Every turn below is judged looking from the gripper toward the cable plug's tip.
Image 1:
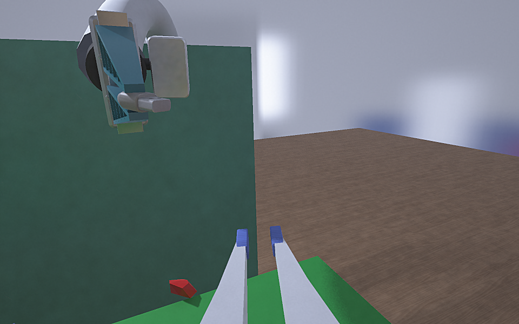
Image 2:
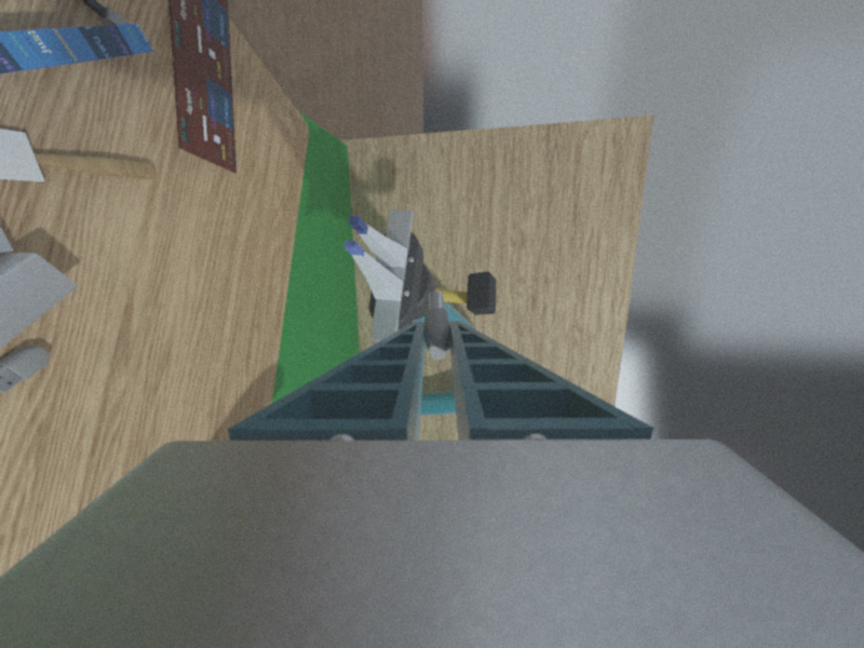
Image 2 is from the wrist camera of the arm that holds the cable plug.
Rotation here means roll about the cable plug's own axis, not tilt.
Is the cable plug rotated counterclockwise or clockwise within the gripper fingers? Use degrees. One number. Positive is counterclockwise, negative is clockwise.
6
